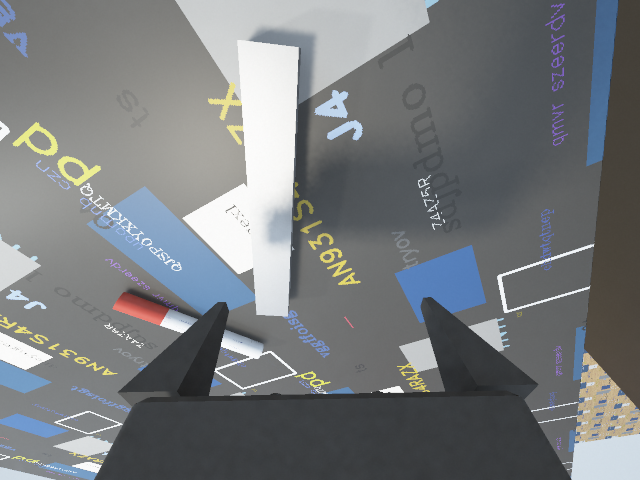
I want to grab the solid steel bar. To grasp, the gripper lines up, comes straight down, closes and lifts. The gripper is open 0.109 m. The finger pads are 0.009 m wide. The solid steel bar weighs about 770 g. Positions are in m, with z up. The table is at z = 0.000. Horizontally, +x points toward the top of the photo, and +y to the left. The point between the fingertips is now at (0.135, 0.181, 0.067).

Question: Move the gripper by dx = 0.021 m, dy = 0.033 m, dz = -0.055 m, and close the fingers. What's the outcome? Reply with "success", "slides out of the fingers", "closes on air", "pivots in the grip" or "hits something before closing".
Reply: success

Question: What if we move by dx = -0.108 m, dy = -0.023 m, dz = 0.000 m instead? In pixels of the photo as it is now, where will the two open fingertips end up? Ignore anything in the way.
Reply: (283, 394) and (418, 391)

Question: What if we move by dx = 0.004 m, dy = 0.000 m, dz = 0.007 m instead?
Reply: (222, 311) and (427, 307)

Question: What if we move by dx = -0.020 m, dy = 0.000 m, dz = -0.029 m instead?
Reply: (245, 292) and (401, 288)

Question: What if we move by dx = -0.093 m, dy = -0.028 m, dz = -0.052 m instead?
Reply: (293, 327) and (410, 325)
